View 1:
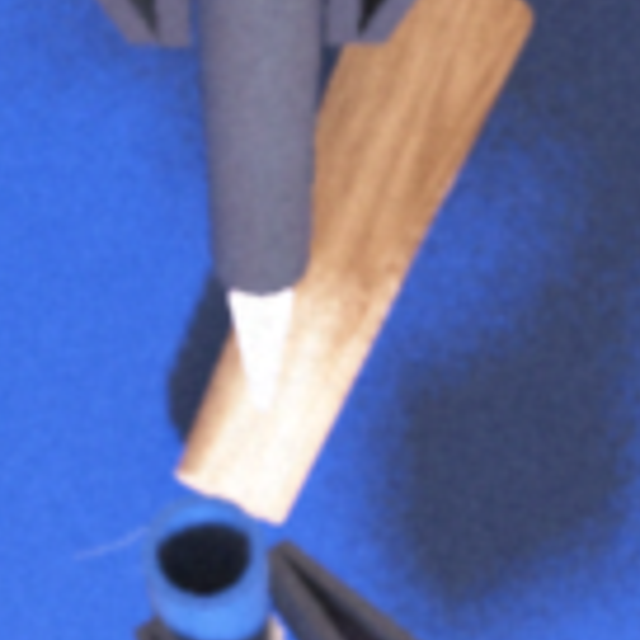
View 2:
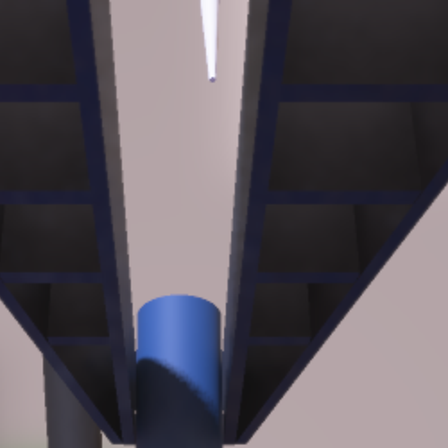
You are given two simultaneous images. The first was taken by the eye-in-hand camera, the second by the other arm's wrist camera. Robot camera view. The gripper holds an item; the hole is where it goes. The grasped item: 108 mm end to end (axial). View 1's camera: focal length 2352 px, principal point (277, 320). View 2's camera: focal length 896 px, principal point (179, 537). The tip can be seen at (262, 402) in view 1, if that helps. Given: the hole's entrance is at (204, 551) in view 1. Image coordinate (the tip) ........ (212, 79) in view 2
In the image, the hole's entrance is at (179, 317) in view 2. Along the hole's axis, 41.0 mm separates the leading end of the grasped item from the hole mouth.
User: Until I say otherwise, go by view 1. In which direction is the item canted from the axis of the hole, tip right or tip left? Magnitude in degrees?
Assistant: left, 1°
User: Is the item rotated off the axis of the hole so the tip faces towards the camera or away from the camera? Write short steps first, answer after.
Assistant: Tip at (262, 402)
50 mm back along its center line: (259, 167)
If it were straight, that would be at (248, 121)
The difference has a component of 46.0 px towards the camera
At about 12.41 px/mm, that's 46.0 / 12.41 = 3.7 mm
Its tail end leans asin(3.7 / 50) = 4° that way, so its tip points away from the camera
Answer: away
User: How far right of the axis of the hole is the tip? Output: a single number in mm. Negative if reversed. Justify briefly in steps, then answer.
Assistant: Tip at (262, 402), hole at (204, 551)
Gap along the axis ≈ 41.0 mm
Pushed straight in, it lands at (269, 557)
Its miss has a component of 65.0 px right
Scale that way ≈ 9.48 px/mm
Offset = 65.0 / 9.48 = 6.9 mm
Answer: 6.9
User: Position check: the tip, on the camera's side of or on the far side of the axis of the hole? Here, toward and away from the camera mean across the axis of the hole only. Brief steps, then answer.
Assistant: View 1: tip at (262, 402), hole at (204, 551)
View 2: tip at (212, 79), hole at (179, 317)
Let g be the gap along the axis, d the offset away from view 1's camera, and s the offset to the right in view 1
s ≈ 6.9 mm
In view 1 it looks 12.5 mm out along the axis: 0.34 g + 0.94 d - 0.04 s = 12.5
In view 2 it looks 37.8 mm out along the axis: 0.87 g - 0.44 d + 0.22 s = 37.8
Solving: g = 41.1 mm, d = -1.3 mm
Answer: camera's side
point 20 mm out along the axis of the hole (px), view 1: (195, 481)
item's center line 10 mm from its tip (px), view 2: (210, 27)
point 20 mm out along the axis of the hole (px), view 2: (179, 206)
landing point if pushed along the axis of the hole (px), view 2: (215, 302)
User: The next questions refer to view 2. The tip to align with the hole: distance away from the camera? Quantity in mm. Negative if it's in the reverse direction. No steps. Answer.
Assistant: 4.2
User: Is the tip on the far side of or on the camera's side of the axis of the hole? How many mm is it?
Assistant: camera's side, 4.2 mm
